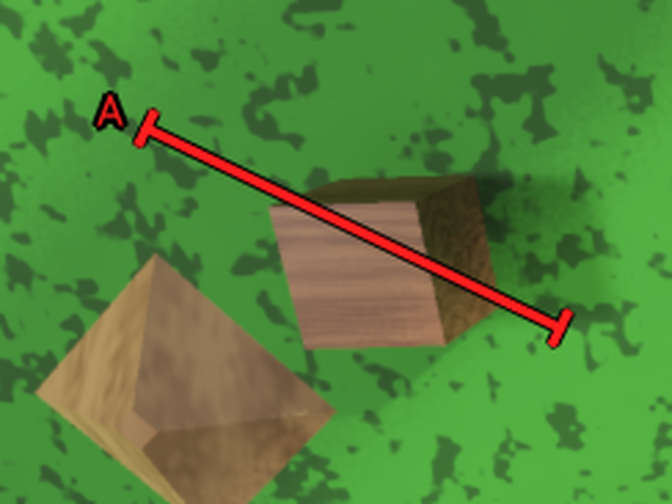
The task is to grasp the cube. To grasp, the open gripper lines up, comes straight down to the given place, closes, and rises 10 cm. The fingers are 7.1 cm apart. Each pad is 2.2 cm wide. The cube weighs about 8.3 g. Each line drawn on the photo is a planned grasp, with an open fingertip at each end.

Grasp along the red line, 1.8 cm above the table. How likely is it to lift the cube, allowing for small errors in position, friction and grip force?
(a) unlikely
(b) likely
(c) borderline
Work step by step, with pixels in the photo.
Open fingertips: (146, 128) and (560, 328)
Way in: clear.
The fingers overlap it by 0.6 cm from their tips.
Width at the pads: 3.2 cm
Once gripped, the pads press on it head-on.
Weight: about 8.3 g
Center of mass: (391, 259), 0.4 cm horizontally from the middle of where it's gripped
The pads can hold that.
Answer: b
